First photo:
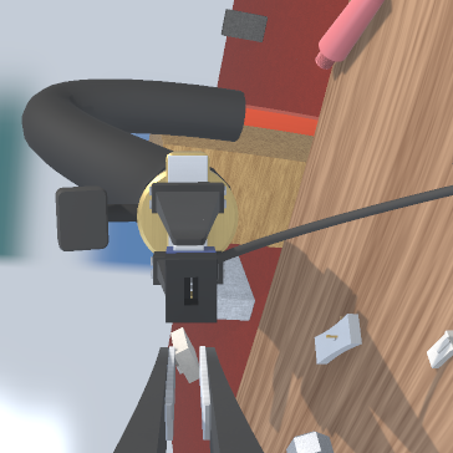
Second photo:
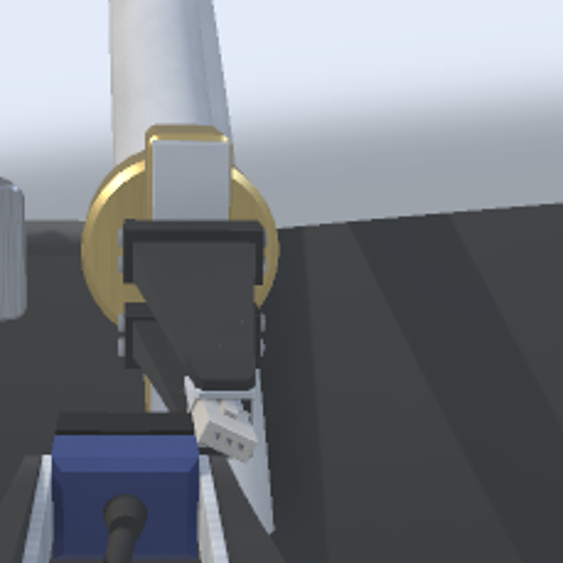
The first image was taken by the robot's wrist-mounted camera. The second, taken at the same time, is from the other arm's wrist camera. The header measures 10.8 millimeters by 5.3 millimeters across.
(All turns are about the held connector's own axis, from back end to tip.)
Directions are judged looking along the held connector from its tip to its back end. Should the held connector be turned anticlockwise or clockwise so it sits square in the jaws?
Anticlockwise
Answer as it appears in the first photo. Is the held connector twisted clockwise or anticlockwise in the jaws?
Anticlockwise
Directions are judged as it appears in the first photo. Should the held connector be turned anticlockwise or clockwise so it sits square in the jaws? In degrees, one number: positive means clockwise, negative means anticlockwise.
26
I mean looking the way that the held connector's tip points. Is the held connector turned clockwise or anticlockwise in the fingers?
Anticlockwise
